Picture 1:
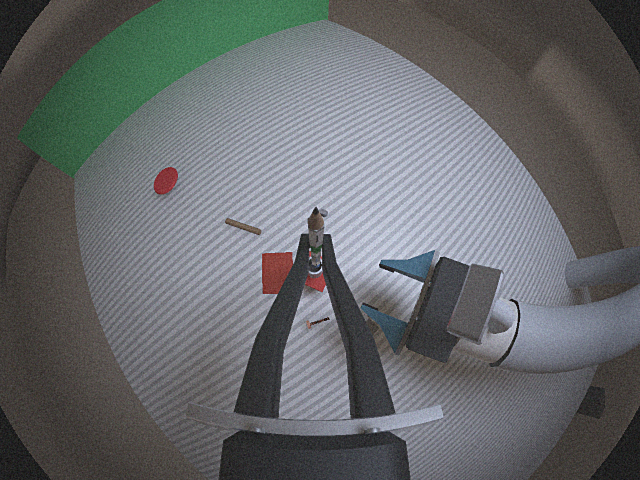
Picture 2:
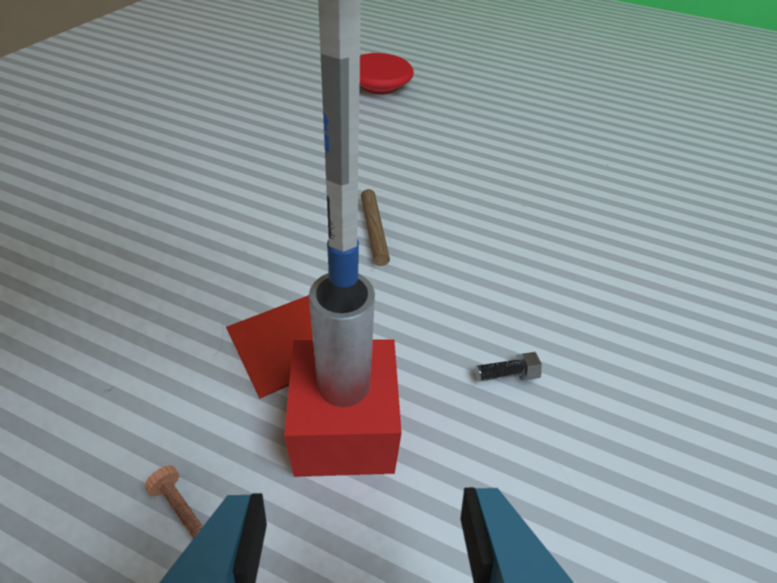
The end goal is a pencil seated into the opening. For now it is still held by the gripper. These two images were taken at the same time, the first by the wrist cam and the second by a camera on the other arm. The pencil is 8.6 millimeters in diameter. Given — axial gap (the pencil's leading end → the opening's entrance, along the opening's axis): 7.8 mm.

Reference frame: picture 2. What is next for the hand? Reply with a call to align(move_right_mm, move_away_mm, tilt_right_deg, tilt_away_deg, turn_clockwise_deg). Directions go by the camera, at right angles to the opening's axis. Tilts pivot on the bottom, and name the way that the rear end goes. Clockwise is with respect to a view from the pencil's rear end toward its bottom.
align(-0.5, 1.4, 0, 0, 0)
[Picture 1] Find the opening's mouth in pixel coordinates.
(314, 265)
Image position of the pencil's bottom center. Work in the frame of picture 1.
(315, 264)
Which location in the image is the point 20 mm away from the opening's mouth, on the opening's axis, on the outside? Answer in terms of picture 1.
(314, 262)
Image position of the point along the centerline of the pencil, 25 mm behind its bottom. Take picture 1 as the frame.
(315, 260)
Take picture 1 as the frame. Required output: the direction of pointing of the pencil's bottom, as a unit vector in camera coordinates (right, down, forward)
[-0.02, 0.25, 0.97]
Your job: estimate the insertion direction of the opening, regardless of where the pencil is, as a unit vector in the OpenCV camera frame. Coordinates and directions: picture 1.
[-0.02, 0.25, 0.97]
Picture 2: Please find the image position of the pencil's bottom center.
(343, 278)
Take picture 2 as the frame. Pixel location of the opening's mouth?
(342, 293)
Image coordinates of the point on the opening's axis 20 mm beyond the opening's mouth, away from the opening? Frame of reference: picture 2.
(341, 244)
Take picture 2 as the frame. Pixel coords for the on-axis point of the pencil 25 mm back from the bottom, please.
(342, 210)
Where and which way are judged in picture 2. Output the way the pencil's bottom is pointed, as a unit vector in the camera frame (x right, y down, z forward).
[-0.06, 0.67, 0.74]
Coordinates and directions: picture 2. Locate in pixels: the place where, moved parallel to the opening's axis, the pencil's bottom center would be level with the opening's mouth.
(343, 296)
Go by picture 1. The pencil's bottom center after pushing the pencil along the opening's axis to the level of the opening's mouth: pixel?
(315, 265)
